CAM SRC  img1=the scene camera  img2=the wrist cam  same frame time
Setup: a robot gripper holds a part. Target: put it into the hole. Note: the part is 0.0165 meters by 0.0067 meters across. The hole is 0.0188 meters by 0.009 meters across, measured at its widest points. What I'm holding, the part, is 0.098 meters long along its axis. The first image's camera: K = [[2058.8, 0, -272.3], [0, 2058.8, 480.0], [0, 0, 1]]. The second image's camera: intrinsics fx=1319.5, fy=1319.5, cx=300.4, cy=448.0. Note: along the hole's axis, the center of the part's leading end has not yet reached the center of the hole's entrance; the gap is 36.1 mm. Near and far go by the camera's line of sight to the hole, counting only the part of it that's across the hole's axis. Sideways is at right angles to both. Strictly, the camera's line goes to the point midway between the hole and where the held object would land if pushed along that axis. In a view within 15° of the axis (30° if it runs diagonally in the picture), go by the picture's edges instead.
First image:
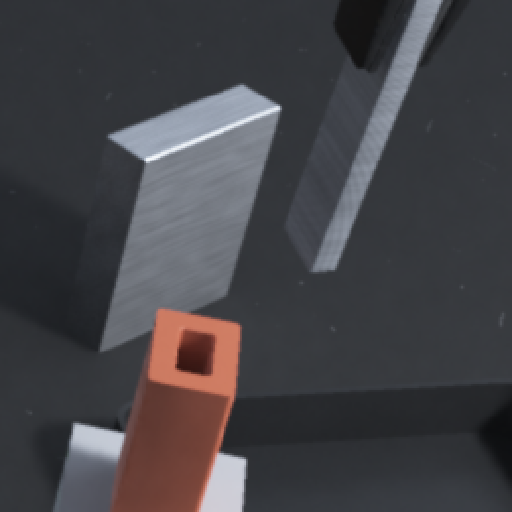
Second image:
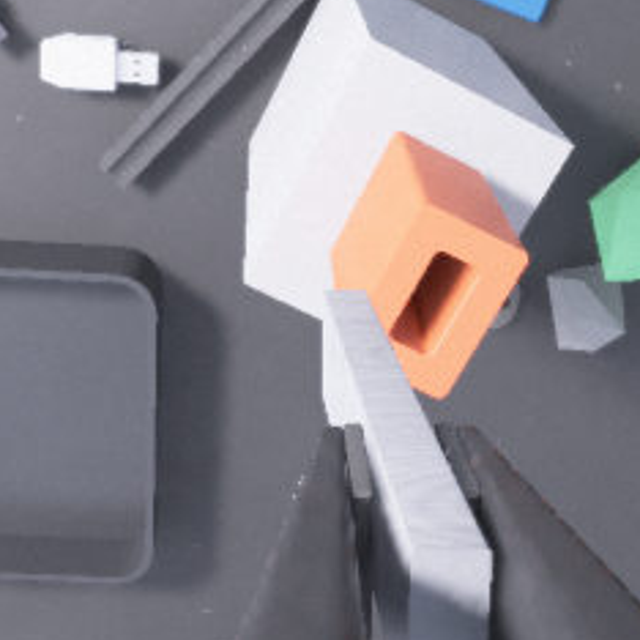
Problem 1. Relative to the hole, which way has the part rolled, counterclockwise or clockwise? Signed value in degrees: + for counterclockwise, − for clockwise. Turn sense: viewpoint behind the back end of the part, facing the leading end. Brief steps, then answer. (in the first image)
Across its leading end, its midline runs from (296, 249) to (321, 246)
Matched to the hole, that would run from (295, 244) to (322, 250)
So it's rolled about 27° counterclockwise
Final answer: +27
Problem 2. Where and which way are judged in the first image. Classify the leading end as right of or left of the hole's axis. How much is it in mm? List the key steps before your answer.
Leading end at (309, 247), hole at (195, 351)
Gap along the axis ≈ 36.1 mm
Pushed straight in, it lands at (272, 363)
Its miss has a component of 77.5 px right
Scale that way ≈ 3.99 px/mm
Offset = 77.5 / 3.99 = 19.4 mm
Final answer: Right, 19.4 mm
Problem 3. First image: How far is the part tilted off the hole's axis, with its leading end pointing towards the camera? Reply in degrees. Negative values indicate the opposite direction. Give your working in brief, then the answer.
If it were straight, the part would be seen about 58° from end-on
It's seen about 51° from end-on
Its back end leans 58 - 51 = 7° towards the camera, so its leading end points away from the camera
Final answer: -7
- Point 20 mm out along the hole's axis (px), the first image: (213, 288)
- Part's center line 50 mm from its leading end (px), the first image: (371, 85)
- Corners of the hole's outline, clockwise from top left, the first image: (180, 327), (214, 333), (210, 376), (175, 369)
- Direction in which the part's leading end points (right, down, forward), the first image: [-0.07, 0.65, 0.76]
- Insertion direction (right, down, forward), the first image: [-0.07, 0.75, 0.66]
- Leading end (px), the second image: (343, 342)
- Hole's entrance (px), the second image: (433, 304)
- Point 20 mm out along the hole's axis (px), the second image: (447, 347)
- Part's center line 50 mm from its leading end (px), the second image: (381, 451)
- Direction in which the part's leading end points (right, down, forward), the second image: [-0.06, -0.33, 0.94]
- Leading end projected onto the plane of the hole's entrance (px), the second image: (333, 265)
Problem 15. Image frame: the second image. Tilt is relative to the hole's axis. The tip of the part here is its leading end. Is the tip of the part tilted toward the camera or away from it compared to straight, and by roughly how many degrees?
Away from the camera, 7°
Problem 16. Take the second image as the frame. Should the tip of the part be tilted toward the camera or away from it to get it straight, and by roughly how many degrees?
Toward the camera, 7°
